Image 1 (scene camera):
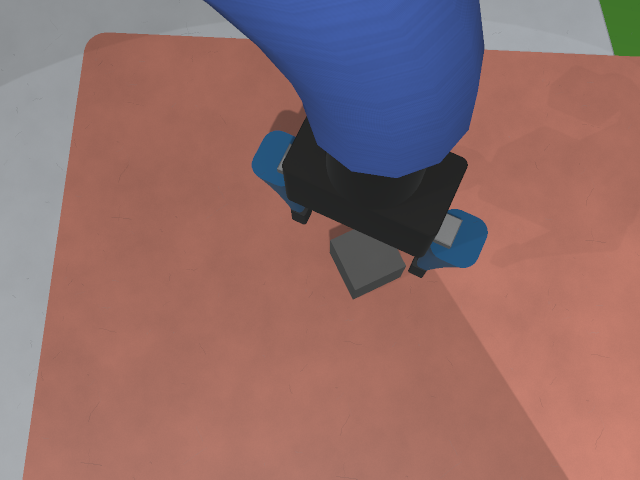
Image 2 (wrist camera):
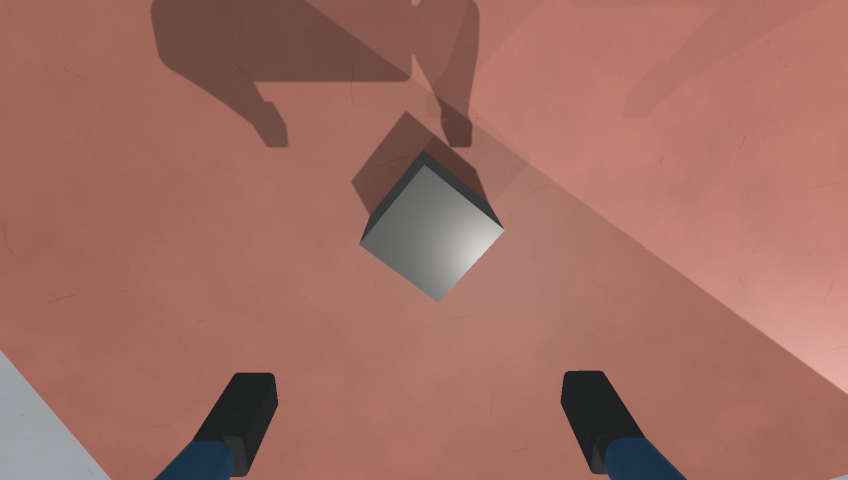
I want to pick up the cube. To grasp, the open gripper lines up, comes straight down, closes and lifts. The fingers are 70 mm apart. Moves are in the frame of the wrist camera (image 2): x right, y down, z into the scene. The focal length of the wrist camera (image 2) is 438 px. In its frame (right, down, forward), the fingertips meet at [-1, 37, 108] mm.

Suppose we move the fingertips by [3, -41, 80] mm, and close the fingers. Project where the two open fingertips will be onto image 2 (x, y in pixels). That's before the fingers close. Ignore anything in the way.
[347, 228] and [510, 228]

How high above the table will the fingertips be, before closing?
27 mm

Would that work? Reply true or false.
true

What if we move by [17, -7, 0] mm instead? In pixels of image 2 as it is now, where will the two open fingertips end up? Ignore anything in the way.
[345, 362] and [629, 360]

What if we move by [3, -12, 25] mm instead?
[314, 321] and [545, 320]
